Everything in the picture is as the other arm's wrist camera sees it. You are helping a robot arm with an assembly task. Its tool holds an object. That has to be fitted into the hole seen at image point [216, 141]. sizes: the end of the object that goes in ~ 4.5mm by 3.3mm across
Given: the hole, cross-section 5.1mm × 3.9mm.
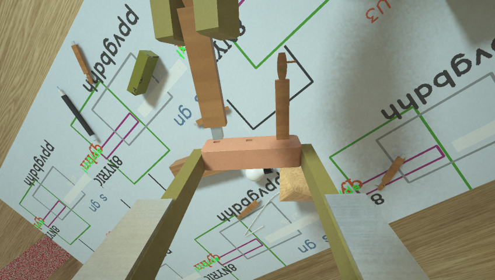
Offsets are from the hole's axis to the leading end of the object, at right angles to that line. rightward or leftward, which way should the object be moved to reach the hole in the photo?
leftward
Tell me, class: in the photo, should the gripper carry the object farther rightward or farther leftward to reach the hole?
It should carry it farther leftward.
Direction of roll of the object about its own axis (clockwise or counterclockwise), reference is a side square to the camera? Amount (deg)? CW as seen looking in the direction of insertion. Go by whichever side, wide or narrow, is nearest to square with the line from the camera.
Unclear from this view: somewhere between 53.0° clockwise and 6.0° clockwise. I'd look again from closer, or from another side.
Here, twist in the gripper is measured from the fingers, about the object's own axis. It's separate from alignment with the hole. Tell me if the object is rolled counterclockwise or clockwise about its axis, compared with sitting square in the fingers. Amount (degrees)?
Can't tell exactly from this view: probably between 7.0° counterclockwise and 54.0° counterclockwise. A closer look or another angle would help.
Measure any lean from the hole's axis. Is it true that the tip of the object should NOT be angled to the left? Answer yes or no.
no
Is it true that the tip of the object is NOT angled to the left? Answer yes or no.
yes
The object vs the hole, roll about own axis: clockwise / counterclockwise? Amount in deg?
Unclear from this view: somewhere between 20.0° clockwise and 27.0° counterclockwise. A closer look or another angle would help.
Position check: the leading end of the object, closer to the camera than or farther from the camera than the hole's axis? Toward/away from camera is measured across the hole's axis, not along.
closer
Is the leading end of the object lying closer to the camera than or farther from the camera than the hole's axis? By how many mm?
closer, 66.1 mm
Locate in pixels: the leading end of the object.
(218, 138)
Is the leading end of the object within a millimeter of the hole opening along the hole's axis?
no
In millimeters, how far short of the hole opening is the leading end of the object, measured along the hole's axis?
29.0 mm
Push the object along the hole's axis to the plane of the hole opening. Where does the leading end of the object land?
(226, 190)
